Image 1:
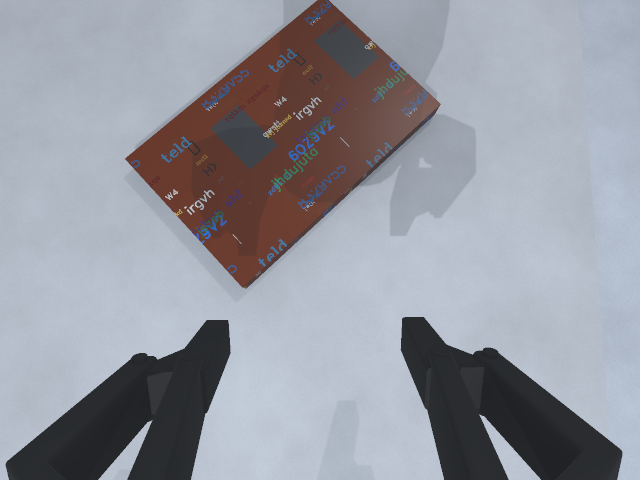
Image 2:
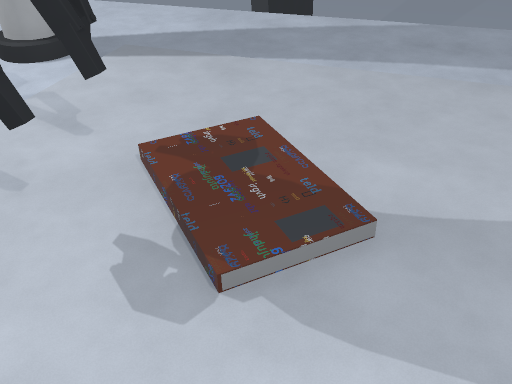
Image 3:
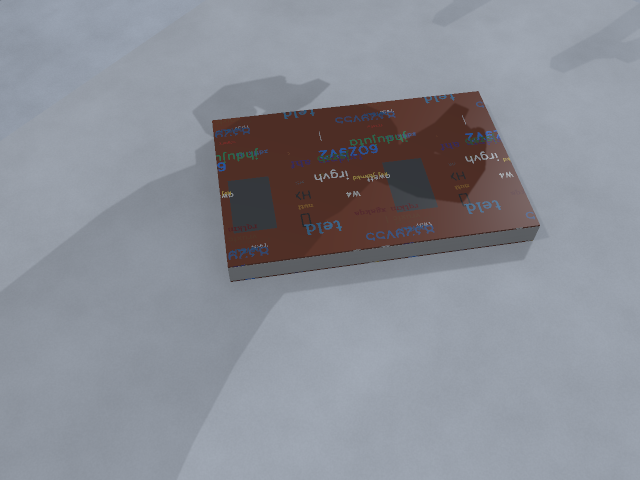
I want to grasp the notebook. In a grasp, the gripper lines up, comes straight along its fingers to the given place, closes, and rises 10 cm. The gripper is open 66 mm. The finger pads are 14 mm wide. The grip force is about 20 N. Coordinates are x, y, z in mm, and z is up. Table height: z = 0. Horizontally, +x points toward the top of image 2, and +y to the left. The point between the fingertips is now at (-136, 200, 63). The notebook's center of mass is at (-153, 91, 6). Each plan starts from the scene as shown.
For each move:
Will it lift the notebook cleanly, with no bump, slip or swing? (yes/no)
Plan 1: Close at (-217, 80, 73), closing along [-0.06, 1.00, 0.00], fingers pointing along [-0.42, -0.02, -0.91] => no
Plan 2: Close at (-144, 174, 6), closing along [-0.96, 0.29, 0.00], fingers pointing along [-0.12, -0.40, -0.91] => no
